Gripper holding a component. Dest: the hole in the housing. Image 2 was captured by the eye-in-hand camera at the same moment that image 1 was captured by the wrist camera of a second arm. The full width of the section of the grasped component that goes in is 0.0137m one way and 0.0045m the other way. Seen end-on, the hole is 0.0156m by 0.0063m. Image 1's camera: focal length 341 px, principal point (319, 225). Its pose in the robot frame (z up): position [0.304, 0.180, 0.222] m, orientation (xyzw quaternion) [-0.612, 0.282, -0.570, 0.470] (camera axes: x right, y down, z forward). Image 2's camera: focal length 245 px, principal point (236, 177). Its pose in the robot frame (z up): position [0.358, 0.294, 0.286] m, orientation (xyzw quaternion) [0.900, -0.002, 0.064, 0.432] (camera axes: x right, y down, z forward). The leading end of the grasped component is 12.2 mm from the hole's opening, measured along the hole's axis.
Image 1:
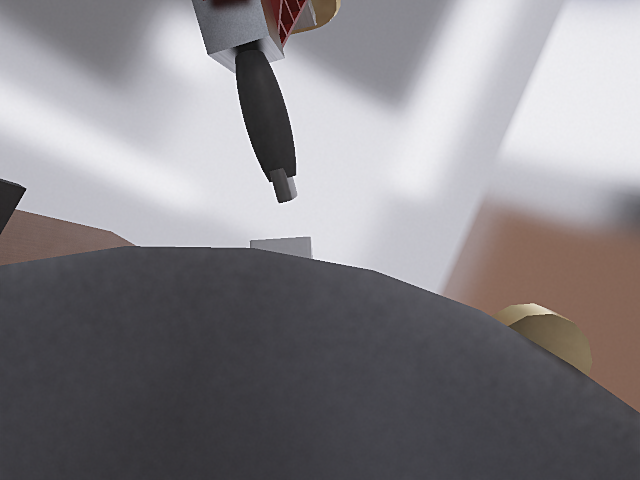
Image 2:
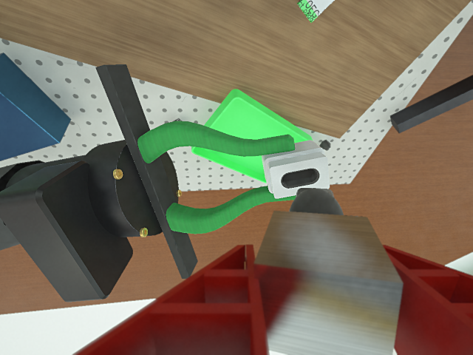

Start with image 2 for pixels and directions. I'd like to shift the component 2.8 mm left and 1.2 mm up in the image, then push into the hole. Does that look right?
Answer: Not yet. Tilt the component's back end 16.7° right and 7.4° down in the image, pivoting on its tip. Twist it 8.3° counterclockwise, as seen from its back end. Then make that move, and push it straight in.
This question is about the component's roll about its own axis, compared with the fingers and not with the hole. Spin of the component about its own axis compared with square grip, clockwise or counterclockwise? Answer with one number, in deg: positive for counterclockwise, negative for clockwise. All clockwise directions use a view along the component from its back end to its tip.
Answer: 2.5
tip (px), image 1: (288, 199)
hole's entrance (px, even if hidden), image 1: (284, 240)
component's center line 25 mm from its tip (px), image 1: (265, 115)
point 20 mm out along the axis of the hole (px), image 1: (280, 172)
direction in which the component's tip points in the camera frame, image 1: [0.25, 0.95, 0.18]
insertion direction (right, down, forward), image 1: [0.07, 0.99, -0.08]
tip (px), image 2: (314, 193)
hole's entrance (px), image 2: (300, 178)
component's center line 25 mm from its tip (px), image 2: (315, 218)
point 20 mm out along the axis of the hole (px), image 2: (313, 199)
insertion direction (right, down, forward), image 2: [-0.01, -0.38, 0.92]
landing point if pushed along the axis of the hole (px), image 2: (306, 180)
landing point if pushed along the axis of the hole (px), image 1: (290, 240)
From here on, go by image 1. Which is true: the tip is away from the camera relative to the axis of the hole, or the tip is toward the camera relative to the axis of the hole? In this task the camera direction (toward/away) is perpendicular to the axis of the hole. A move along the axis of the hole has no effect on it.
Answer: away
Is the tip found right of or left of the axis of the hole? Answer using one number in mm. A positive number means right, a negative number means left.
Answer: 1.9
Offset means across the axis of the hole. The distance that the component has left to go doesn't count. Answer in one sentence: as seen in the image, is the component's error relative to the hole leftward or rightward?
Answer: Its error is rightward.
